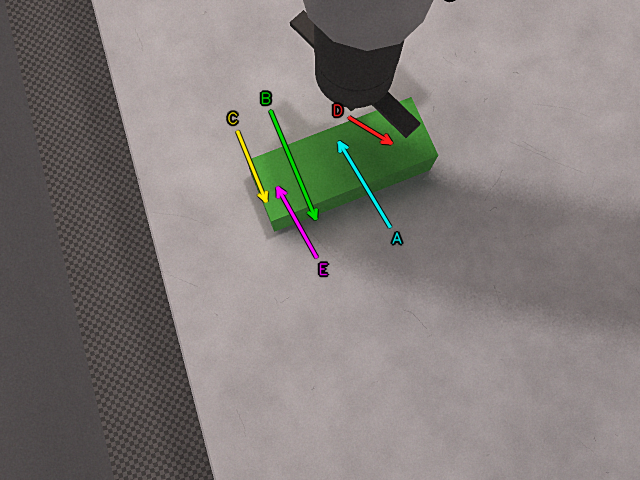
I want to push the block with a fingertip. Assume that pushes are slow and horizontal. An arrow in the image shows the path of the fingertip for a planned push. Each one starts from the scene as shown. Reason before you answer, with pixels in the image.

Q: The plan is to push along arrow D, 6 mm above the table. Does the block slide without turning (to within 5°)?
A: Center of mass: [341, 165]
Path: [349, 117] to [390, 142]
Looking along the push, its line passes 46 mm left of the center of mass.
Pushing on the left turns it clockwise.
Answer: No.

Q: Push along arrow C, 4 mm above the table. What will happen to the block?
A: Center of mass: [341, 165]
Path: [237, 131] to [265, 200]
Looking along the push, its line passes 72 mm right of the center of mass.
Pushing on the right turns it counterclockwise.
Answer: It slides, and turns counterclockwise by about 20° (seen from above).

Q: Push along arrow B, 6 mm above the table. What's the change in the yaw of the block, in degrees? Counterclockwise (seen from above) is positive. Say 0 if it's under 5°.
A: Center of mass: [341, 165]
Path: [270, 111] to [315, 218]
Looking along the push, its line passes 37 mm right of the center of mass.
Pushing on the right turns it counterclockwise.
Answer: 45

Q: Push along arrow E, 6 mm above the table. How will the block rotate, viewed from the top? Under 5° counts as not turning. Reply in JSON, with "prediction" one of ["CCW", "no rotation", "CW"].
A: Center of mass: [341, 165]
Path: [316, 257] to [277, 188]
Looking along the push, its line passes 57 mm left of the center of mass.
Pushing on the left turns it clockwise.
Answer: {"prediction": "CW"}
